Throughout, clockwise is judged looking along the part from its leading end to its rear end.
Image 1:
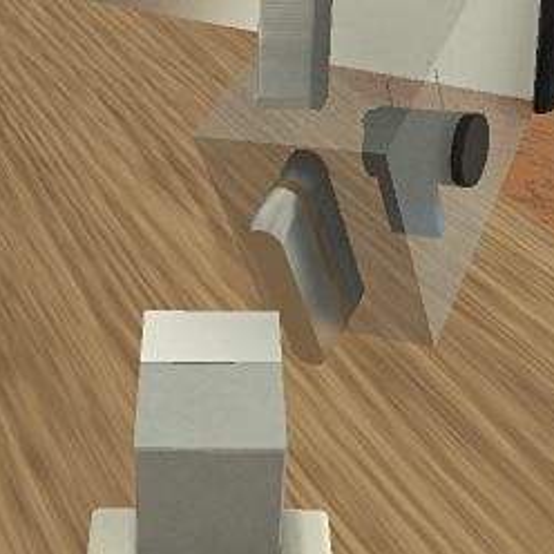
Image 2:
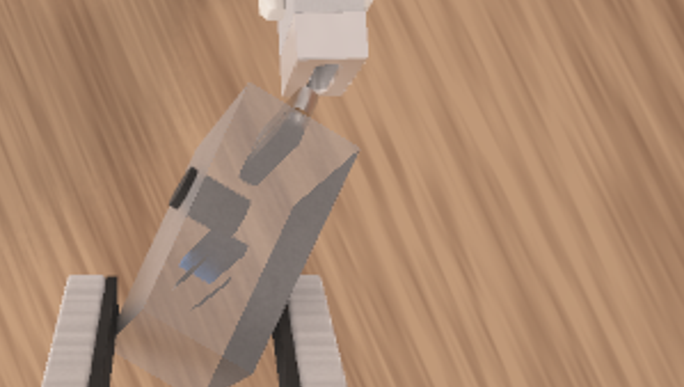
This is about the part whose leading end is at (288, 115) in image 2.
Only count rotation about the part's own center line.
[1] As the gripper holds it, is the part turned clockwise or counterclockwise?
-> counterclockwise
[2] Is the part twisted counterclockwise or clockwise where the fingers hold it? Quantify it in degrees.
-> counterclockwise, 20 deg
